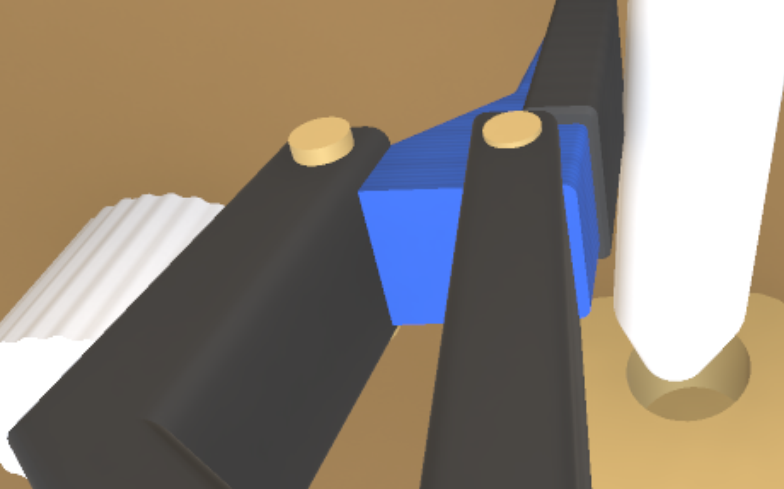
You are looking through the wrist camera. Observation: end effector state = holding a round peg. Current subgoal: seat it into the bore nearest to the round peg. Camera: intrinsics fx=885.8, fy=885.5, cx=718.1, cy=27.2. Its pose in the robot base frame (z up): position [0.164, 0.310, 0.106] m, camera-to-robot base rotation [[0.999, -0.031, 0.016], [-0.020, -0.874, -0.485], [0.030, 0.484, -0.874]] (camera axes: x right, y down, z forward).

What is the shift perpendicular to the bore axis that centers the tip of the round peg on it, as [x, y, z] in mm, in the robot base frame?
[1.7, 0.0, -2.5]
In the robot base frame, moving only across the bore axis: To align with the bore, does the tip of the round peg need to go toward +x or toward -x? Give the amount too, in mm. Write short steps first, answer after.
Move to the right ≈ 1.9 mm, along [1.00, 0.00, -0.05]
Move away from the viewer ≈ 2.4 mm, along [-0.05, 0.00, -1.00]
x: 1.9 × 1.0 + 2.4 × -0.05 = 1.8 mm
Answer: +x, 1.8 mm
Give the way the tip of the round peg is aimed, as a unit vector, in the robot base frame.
[-0.11, -0.99, -0.06]
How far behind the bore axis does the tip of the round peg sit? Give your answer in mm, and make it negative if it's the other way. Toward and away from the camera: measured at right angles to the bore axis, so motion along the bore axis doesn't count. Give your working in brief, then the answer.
Tip at (674, 352), bore at (688, 366)
Gap along the axis ≈ 6.1 mm
Pushed straight in, it lands at (676, 381)
Its miss has a component of 13.9 px toward the viewer
Scale that way ≈ 5.68 px/mm
Offset = 13.9 / 5.68 = 2.4 mm
Answer: -2.4
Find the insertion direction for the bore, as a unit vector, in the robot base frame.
[0.00, -1.00, 0.00]
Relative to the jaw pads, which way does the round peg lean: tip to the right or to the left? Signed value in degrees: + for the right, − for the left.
-7
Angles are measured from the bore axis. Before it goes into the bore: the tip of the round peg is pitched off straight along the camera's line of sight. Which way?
Away from the lens
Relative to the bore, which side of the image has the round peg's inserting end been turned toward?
Left
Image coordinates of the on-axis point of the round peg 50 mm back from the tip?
(706, 58)
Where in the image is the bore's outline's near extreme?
(692, 421)
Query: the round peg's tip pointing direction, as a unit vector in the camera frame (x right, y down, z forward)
[-0.10, 0.84, 0.53]
